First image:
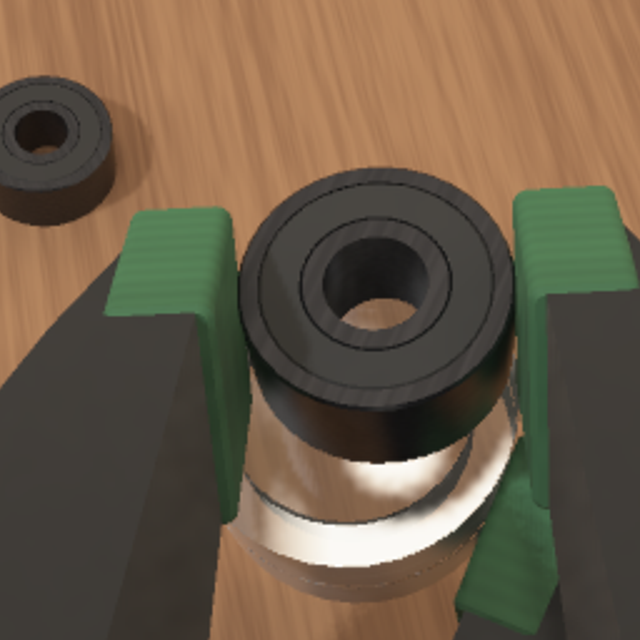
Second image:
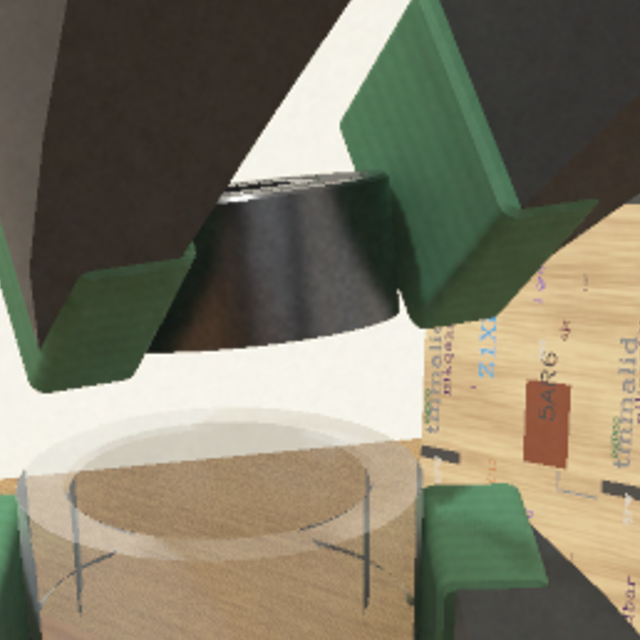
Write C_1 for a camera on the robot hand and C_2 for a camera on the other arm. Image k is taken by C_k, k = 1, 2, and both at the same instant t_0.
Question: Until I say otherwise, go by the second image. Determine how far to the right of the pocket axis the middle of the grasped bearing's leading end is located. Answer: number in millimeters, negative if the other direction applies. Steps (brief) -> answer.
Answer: Leading end at (252, 326), pocket at (219, 475)
Gap along the axis ≈ 11.6 mm
Pushed straight in, it lands at (256, 461)
Its miss has a component of 37.3 px to the right
Scale that way ≈ 12.16 px/mm
Offset = 37.3 / 12.16 = 3.1 mm
Answer: +3.1
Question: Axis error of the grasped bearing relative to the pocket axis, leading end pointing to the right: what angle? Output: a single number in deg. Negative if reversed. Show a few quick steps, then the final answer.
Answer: Leading end at (252, 326)
10 mm back along its center line: (239, 198)
If it were straight, that would be at (249, 201)
The difference has a component of 10.4 px to the left
At about 12.83 px/mm, that's 10.4 / 12.83 = 0.8 mm
Its tail end leans asin(0.8 / 10) = 5° that way, so its leading end points to the right
Answer: +5
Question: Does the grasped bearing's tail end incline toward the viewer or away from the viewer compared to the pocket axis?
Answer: away
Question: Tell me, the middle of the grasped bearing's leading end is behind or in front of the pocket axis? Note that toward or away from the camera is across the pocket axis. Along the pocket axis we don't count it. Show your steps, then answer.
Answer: The second image: leading end at (252, 326), pocket at (219, 475)
The first image: leading end at (382, 342), pocket at (347, 393)
Let g be the gap along the axis, d the offset away from the second image's camera, and s the offset to the right in the second image
s ≈ 3.1 mm
In the second image it looks 11.8 mm out along the axis: 0.93 g + 0.37 d = 11.8
In the first image it looks 3.7 mm out along the axis: 0.27 g + 0.79 d - 0.55 s = 3.7
Solving: g = 11.5 mm, d = 2.9 mm
Answer: behind
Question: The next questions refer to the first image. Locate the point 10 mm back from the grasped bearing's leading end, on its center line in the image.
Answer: (376, 287)
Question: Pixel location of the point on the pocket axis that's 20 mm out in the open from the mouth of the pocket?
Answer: (332, 330)
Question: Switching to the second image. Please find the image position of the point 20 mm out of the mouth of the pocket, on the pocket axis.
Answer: (210, 231)
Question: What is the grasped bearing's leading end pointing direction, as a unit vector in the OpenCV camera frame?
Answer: [0.11, 0.96, 0.26]
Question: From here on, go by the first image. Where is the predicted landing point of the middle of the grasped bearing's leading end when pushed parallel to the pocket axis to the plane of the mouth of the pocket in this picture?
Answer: (388, 378)
